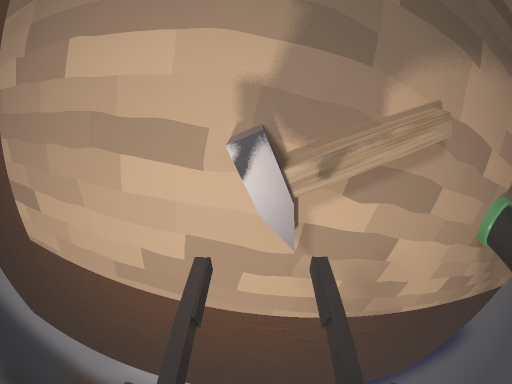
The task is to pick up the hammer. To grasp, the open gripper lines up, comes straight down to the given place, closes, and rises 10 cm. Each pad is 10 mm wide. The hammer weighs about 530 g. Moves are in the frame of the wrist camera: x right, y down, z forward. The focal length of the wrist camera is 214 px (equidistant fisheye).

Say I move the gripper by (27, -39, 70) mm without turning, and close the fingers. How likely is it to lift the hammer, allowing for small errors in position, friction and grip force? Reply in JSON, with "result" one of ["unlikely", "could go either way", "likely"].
{"result": "unlikely"}

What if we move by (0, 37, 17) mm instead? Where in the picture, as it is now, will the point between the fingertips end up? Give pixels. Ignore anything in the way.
(260, 308)

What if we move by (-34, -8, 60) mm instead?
(216, 229)
